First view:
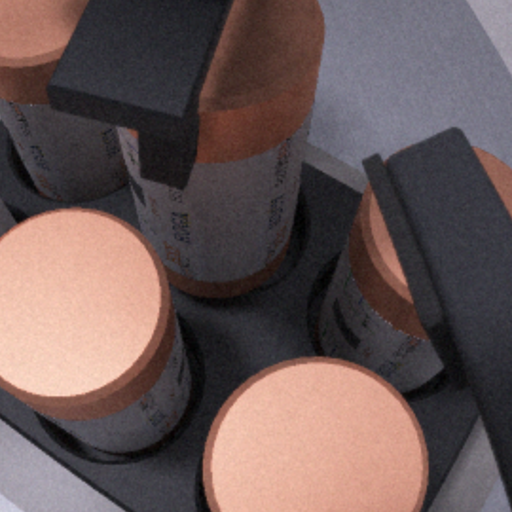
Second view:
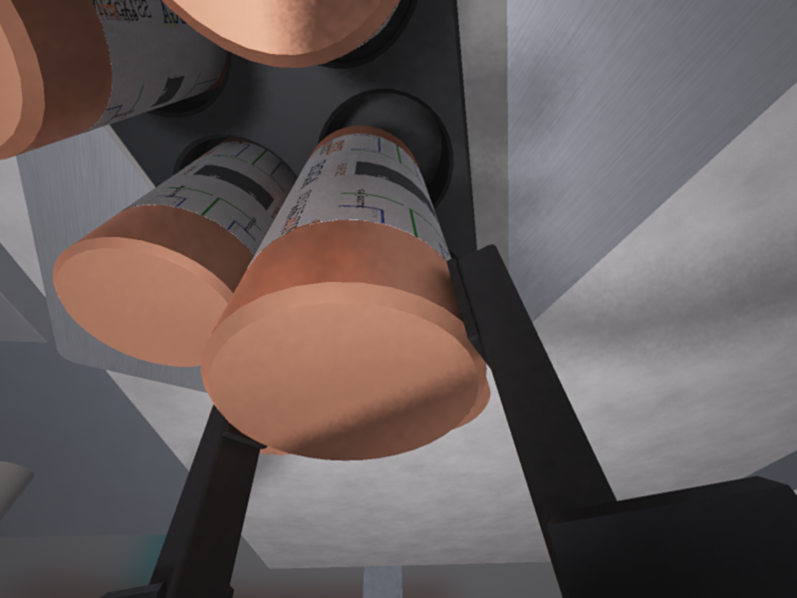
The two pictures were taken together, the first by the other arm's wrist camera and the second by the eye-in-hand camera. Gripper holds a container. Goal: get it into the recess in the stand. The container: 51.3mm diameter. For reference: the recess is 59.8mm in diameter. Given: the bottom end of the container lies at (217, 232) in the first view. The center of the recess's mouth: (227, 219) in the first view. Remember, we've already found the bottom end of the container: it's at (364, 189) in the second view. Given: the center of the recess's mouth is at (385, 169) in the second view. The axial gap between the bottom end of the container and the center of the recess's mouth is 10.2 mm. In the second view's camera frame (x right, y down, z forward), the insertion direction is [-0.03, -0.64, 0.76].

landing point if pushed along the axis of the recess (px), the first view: (217, 244)
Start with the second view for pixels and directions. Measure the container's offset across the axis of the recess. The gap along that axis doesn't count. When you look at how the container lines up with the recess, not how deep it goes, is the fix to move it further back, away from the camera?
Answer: No
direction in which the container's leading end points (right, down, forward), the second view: [-0.06, -0.63, 0.77]
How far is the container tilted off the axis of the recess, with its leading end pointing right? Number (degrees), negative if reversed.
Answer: -1
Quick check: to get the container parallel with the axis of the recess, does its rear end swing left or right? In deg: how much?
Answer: 1° left
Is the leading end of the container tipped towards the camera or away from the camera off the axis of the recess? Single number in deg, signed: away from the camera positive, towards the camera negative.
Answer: +1
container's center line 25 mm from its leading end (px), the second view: (362, 212)
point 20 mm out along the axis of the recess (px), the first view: (226, 194)
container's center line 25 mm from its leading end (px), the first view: (216, 198)
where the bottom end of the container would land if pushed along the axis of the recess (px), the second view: (365, 180)
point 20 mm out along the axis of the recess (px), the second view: (385, 185)
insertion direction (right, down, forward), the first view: [0.03, 0.38, 0.93]
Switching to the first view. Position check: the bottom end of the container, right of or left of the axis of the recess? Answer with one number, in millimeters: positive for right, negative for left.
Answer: -3.7
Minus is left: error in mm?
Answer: -3.7 mm
